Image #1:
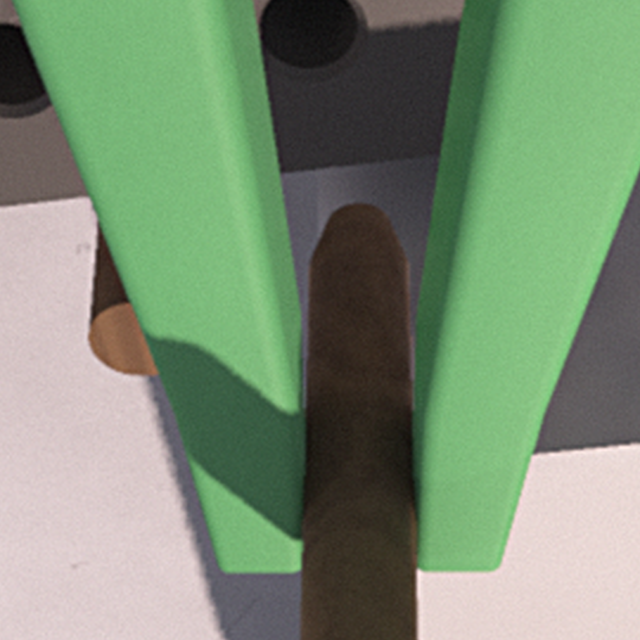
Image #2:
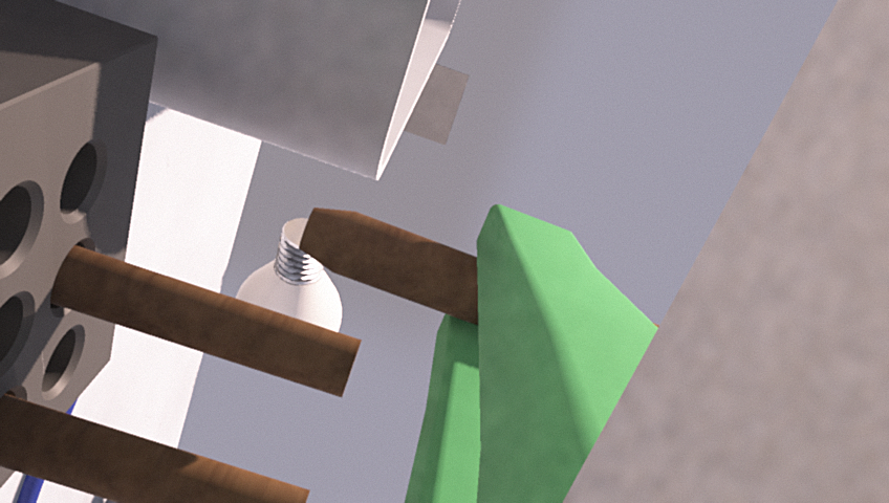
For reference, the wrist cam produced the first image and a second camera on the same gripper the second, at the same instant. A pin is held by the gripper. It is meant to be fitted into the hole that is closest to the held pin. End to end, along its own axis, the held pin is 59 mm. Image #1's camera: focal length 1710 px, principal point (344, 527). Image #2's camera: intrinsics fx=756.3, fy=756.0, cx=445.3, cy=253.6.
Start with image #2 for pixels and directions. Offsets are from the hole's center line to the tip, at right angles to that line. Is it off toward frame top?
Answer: Yes
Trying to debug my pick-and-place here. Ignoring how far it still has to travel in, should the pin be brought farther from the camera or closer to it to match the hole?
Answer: Farther
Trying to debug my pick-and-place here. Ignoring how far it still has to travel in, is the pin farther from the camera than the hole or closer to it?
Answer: Closer
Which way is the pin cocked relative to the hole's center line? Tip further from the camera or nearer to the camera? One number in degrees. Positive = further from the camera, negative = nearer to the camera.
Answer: -2.2
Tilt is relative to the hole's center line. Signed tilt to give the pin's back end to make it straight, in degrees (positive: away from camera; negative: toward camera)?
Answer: -2.2°
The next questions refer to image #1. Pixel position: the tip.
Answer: (358, 228)
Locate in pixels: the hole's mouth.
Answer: (308, 32)
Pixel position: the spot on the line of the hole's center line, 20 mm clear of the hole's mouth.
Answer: (313, 155)
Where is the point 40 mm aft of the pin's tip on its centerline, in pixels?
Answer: (359, 580)
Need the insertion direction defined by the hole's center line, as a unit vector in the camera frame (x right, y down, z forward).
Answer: [-0.04, -0.77, 0.63]
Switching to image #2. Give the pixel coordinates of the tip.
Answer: (306, 228)
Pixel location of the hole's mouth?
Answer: (84, 181)
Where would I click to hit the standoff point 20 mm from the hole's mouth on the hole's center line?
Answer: (226, 228)
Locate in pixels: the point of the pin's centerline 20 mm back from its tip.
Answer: (442, 278)
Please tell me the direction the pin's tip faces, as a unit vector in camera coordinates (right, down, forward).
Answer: [-0.93, -0.35, -0.10]
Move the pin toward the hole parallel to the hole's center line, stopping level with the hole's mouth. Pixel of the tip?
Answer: (89, 154)
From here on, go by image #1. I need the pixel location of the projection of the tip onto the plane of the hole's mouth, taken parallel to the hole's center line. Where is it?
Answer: (346, 31)
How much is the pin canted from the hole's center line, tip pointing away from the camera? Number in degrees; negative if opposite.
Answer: -1.3
